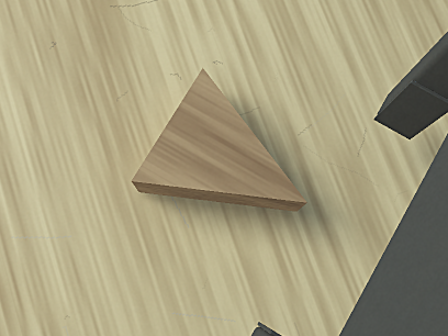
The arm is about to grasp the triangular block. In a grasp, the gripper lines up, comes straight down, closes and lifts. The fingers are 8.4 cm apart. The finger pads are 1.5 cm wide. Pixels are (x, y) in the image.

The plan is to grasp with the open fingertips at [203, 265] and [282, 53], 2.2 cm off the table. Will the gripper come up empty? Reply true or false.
true
